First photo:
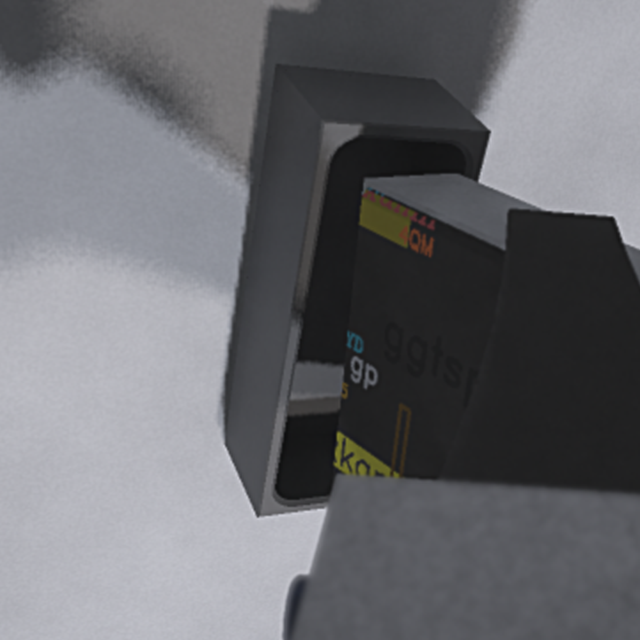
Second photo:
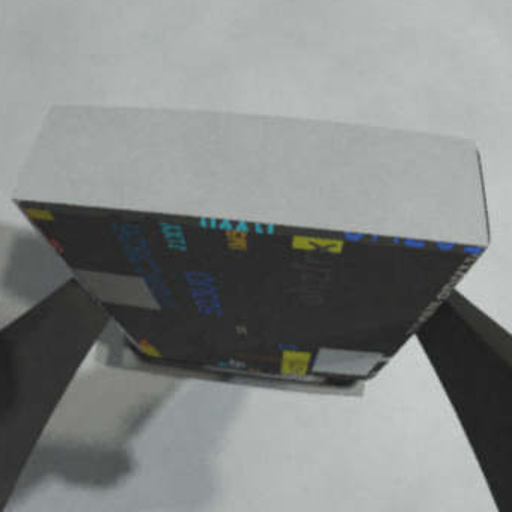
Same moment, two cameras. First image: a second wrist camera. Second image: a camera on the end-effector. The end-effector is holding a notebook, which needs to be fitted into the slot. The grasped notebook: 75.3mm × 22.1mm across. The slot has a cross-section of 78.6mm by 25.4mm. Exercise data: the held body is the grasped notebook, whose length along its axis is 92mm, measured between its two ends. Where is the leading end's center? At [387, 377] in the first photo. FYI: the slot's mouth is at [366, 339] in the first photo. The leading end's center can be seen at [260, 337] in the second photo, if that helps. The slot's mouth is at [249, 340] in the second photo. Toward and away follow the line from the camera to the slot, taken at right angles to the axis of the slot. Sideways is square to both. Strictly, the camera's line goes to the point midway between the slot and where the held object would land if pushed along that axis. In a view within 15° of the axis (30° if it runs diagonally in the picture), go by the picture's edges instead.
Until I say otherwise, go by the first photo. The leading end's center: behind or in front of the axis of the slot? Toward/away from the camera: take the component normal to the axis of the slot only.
Behind
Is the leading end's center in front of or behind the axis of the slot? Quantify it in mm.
2.7 mm behind
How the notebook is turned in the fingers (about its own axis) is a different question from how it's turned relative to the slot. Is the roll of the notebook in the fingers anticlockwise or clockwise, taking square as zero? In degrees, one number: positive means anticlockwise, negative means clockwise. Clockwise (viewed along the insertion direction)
-6.6
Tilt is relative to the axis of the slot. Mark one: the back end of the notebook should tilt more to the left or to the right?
left
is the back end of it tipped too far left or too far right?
right
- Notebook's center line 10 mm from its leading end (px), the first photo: [422, 399]
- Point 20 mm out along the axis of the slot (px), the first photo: [408, 401]
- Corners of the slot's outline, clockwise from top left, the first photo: [336, 138], [474, 146], [388, 491], [273, 506]
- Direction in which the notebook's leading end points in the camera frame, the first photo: [-0.70, -0.40, 0.59]
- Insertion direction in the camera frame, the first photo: [-0.46, -0.58, 0.67]
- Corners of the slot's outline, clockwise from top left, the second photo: [140, 285], [364, 317], [356, 388], [129, 359]
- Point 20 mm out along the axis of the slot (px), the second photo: [256, 339]
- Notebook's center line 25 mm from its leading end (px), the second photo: [258, 311]
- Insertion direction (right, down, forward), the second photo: [-0.14, 0.21, 0.97]
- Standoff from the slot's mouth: 9.0 mm
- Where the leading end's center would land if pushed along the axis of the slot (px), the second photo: [257, 337]
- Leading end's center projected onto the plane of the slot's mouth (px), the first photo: [369, 350]
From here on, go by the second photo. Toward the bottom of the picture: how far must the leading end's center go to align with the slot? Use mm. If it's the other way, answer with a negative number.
0.8
